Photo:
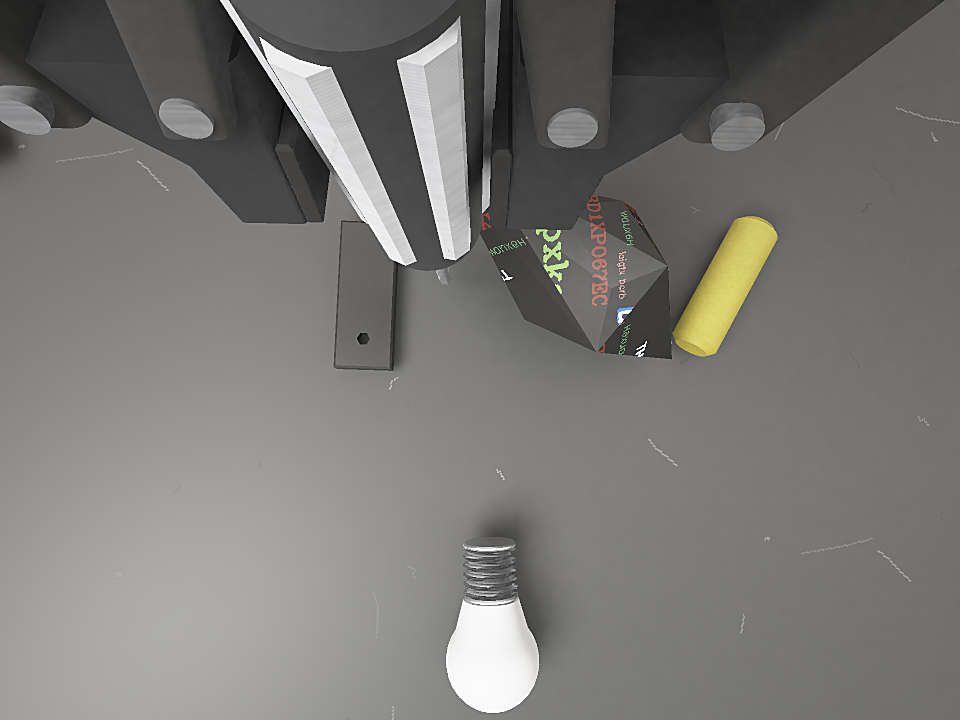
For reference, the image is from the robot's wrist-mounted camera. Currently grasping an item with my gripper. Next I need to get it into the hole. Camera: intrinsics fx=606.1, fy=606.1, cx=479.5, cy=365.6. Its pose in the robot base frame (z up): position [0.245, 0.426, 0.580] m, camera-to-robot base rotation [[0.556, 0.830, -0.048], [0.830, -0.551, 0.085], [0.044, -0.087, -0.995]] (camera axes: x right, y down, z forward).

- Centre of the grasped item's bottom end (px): x=445, y=279
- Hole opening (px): x=363, y=338
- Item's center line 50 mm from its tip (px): x=430, y=224
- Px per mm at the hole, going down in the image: 3.7
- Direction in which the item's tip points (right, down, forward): [0.00, 0.06, 1.00]

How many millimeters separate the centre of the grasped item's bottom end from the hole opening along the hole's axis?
Hard to tell from nearly end-on: probably 0 to 10 mm. A look from the side would settle it.
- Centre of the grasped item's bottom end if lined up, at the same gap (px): x=360, y=335
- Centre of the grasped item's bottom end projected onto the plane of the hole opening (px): x=445, y=284

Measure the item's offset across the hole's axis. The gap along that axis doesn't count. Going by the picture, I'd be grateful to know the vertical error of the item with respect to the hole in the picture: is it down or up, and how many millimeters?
Up, 15.2 mm

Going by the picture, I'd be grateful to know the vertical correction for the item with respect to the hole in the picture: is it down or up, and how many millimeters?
Down, 15.2 mm

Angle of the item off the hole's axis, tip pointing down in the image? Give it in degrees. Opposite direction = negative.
-1.7

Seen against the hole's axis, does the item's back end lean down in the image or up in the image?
Down

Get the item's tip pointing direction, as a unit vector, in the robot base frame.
[0.00, 0.05, -1.00]

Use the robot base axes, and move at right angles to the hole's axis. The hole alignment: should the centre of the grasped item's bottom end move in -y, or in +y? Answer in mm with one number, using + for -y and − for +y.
26.7

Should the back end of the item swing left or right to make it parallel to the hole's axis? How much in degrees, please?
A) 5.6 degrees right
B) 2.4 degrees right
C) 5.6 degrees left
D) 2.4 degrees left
B

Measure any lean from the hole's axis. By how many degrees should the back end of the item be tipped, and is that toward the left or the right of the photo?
2.4°, toward the right.

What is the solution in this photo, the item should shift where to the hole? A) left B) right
A

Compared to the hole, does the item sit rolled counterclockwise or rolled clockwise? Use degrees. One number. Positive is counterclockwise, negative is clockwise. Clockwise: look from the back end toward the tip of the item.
0.4

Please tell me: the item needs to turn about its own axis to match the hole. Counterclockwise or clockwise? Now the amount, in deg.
Clockwise, 0.4 degrees

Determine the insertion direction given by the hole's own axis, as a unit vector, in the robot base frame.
[0.00, 0.00, -1.00]
